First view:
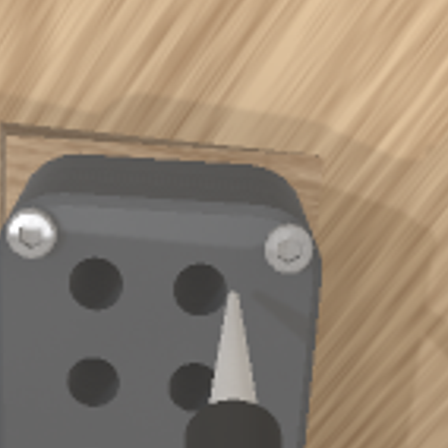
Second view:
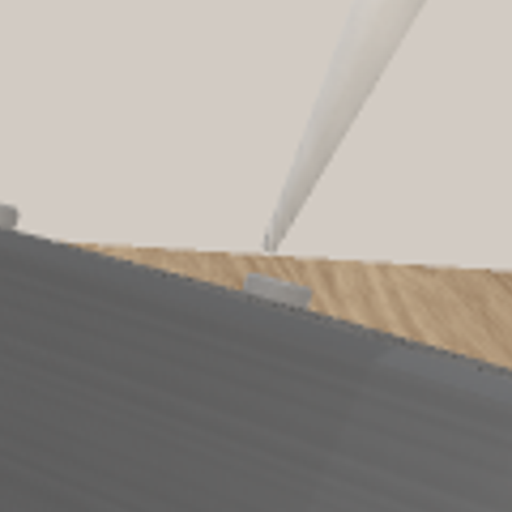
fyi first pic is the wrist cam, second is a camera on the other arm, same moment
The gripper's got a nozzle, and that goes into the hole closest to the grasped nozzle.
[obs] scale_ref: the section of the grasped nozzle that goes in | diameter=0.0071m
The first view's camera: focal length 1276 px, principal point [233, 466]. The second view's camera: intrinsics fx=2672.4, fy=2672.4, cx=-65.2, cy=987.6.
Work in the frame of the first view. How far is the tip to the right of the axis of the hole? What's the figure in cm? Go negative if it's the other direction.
0.47
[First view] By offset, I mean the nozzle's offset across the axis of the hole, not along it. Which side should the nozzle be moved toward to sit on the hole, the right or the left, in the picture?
left
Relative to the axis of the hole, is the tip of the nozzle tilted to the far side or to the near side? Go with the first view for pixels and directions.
near side
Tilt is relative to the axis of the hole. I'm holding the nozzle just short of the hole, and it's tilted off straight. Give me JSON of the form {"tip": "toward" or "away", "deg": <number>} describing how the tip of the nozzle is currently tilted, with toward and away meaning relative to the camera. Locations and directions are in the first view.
{"tip": "toward", "deg": 17}
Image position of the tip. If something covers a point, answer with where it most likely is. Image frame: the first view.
[233, 296]
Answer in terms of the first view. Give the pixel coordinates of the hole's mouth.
[200, 290]
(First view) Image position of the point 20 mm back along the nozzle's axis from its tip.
[233, 381]
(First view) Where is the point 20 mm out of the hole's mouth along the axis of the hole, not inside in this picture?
[202, 332]
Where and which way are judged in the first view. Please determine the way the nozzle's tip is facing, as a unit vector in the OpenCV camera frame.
[0.00, -0.66, 0.75]
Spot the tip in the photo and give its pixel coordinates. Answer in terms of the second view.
[267, 250]
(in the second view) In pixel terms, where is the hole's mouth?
[222, 287]
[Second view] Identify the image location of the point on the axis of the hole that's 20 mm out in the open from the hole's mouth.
[282, 78]
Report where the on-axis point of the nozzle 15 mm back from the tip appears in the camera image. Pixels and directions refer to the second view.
[336, 106]
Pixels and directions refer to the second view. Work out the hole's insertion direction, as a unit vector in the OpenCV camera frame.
[-0.26, 0.92, 0.28]
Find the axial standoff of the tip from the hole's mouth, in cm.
0.45
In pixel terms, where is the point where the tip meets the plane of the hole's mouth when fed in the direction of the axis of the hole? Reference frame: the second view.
[254, 295]
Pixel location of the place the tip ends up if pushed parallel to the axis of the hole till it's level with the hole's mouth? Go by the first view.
[232, 287]
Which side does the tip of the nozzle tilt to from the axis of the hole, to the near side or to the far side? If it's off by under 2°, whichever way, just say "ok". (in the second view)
far side
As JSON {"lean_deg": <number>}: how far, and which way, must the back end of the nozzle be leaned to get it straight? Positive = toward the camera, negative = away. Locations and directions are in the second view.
{"lean_deg": -14}
